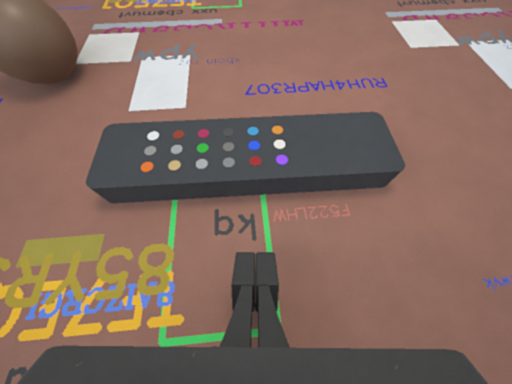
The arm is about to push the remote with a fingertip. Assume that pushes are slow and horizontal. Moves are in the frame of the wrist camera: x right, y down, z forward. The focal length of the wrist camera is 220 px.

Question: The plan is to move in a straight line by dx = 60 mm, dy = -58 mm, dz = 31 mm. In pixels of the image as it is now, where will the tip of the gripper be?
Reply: (349, 157)

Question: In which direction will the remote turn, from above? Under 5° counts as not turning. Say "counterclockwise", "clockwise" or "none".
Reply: counterclockwise
